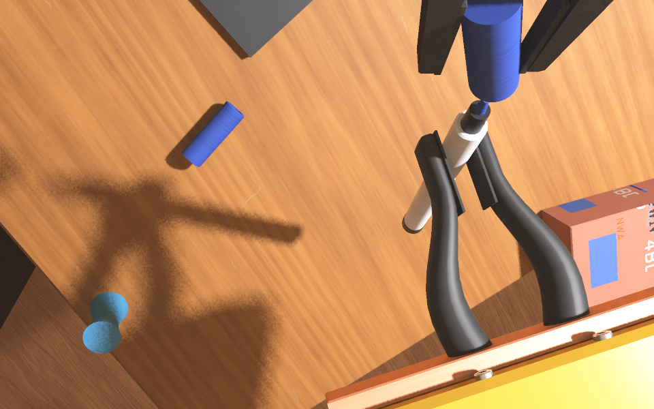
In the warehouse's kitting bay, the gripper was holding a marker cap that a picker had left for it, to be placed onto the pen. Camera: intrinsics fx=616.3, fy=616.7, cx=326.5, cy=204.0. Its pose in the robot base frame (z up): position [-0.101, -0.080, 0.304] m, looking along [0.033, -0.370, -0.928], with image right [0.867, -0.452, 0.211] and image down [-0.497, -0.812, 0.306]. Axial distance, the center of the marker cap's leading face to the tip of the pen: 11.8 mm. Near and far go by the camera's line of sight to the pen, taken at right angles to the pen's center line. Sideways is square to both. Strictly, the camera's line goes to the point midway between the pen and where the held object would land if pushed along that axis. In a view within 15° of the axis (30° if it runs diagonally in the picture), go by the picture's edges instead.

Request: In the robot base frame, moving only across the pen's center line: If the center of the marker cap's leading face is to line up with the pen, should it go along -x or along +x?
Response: +x
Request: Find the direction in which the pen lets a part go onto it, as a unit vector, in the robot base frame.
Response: [-0.11, -0.57, -0.81]
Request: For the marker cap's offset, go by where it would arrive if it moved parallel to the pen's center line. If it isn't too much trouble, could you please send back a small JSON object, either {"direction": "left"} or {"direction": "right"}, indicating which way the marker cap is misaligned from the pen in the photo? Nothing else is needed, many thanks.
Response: {"direction": "left"}
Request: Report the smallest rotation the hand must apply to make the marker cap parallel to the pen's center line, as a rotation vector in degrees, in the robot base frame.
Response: [8, 11, -9]
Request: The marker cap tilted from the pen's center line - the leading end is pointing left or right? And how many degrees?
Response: Right, 14°
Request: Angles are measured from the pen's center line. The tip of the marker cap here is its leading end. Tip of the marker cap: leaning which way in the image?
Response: Right
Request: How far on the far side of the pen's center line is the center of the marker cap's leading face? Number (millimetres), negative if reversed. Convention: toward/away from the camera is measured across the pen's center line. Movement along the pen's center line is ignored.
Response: -1.5
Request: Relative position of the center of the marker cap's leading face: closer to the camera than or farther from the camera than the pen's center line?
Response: Closer
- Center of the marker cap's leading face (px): (493, 80)
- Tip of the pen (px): (486, 99)
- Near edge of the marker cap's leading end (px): (482, 101)
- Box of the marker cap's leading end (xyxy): [468, 57, 519, 102]
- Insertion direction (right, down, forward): [-0.01, 0.27, 0.96]
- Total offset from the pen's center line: 1.7 mm
